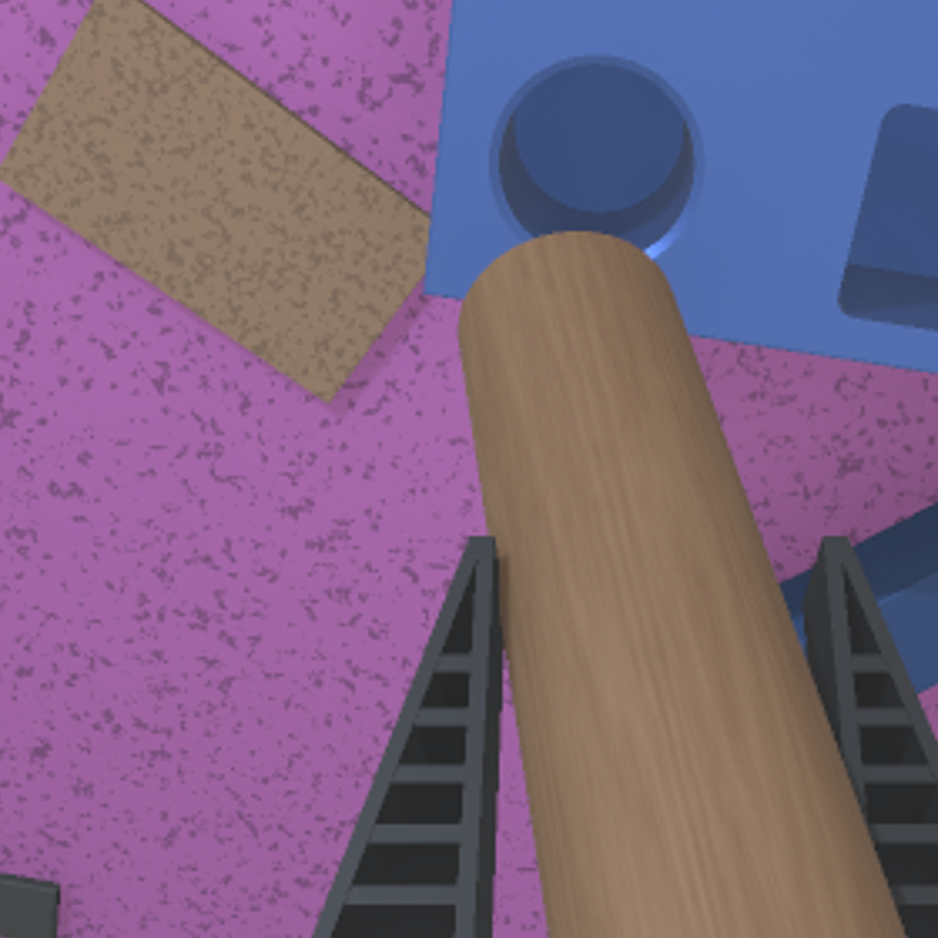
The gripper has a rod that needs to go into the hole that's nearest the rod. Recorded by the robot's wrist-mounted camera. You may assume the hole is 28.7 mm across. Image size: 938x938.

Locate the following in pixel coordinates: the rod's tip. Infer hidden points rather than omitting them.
(565, 317)
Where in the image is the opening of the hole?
(596, 168)
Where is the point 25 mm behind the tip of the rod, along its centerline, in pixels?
(597, 443)
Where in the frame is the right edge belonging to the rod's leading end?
(657, 308)
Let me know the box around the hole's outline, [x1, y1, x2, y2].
[498, 65, 695, 264]
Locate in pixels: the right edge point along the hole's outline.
(695, 168)
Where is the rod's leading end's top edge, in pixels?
(568, 236)
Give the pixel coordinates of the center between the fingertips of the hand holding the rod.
(656, 571)
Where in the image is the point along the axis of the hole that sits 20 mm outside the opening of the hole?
(595, 200)
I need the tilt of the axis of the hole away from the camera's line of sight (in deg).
12
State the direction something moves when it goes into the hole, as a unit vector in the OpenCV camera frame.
[0.00, -0.44, 0.90]
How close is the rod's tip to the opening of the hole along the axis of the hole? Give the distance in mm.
Can't tell exactly from nearly end-on: probably 14 to 34 mm. A side view would help.
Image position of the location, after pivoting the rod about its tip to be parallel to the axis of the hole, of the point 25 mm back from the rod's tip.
(558, 386)
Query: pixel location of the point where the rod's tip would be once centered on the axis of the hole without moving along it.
(594, 216)
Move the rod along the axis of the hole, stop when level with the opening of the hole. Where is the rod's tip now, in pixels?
(571, 258)
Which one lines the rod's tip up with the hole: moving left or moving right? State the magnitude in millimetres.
3.8 mm right
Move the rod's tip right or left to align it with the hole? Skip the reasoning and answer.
right
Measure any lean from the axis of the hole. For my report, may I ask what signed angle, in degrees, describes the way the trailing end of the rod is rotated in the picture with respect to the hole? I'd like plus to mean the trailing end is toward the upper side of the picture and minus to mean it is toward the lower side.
-18°
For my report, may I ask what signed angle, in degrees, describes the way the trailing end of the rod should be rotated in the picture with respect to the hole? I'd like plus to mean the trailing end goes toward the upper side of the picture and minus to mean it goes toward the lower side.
+18°
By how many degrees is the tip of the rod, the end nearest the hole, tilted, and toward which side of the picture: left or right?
10° to the left
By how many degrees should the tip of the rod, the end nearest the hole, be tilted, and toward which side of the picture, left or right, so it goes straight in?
10° to the right
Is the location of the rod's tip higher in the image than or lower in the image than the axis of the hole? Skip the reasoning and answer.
lower
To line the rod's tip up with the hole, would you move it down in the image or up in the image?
up
